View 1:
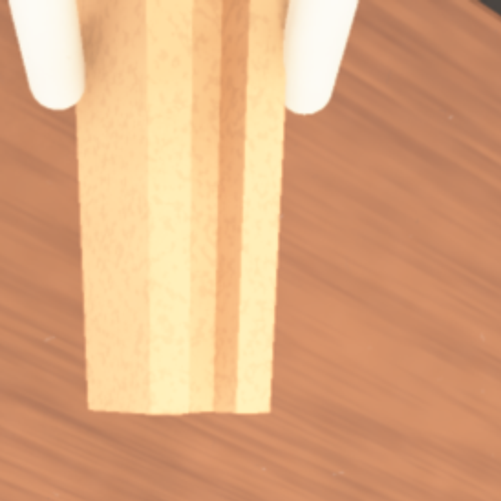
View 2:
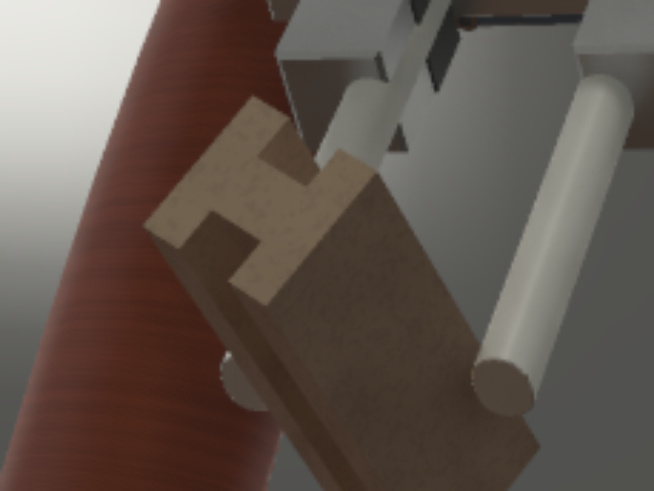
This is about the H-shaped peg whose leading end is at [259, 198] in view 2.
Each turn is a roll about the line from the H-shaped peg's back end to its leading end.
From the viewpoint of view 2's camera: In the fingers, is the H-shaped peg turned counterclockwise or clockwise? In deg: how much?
30° clockwise

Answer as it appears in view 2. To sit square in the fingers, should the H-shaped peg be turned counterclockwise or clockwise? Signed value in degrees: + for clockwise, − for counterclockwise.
-30

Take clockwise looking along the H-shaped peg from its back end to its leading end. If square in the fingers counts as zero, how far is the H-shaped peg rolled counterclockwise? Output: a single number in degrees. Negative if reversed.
30

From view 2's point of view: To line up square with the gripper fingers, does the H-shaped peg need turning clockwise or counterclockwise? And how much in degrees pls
30° counterclockwise
